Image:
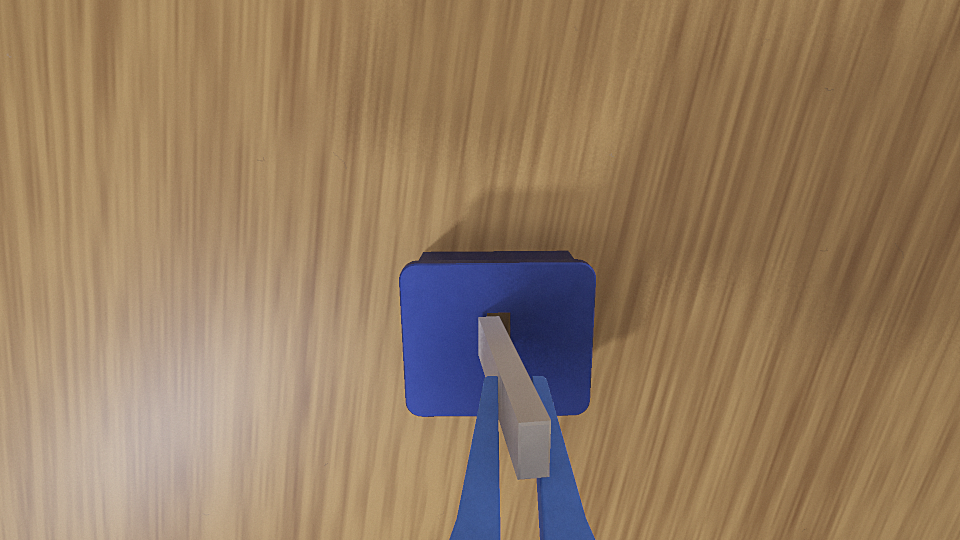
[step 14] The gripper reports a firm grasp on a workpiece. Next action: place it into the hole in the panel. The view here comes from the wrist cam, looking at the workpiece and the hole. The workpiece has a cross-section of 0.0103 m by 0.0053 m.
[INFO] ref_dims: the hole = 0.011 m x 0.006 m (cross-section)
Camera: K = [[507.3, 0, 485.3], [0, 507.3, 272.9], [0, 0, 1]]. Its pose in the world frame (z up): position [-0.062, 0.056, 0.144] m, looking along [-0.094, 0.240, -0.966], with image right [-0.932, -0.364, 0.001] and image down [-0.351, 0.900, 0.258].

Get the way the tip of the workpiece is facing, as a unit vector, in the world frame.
[0.13, 0.06, -0.99]
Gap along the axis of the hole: 0.5 mm
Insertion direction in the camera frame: [0.00, -0.26, 0.97]
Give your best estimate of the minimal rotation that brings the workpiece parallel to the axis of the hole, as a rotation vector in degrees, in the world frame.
[-3, 7, 0]
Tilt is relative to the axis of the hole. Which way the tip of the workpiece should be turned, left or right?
It should be turned to the right.
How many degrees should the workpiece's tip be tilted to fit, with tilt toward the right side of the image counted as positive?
8°
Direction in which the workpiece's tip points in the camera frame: [-0.14, -0.25, 0.96]
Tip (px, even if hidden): (488, 335)
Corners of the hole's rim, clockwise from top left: (486, 312), (510, 312), (510, 352), (487, 353)
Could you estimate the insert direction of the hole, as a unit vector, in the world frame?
[0.00, 0.00, -1.00]
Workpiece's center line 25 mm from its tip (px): (505, 378)
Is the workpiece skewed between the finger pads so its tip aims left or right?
Left
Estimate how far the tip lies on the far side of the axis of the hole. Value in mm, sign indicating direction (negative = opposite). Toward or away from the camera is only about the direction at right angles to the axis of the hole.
0.2
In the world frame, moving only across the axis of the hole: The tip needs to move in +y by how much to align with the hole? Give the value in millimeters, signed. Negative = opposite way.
-1.3
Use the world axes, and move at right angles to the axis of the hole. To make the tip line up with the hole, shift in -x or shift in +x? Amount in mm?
-x, 2.3 mm
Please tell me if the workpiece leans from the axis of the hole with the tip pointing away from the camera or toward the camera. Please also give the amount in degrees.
0°
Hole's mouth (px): (498, 333)
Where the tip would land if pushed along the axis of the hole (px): (488, 334)
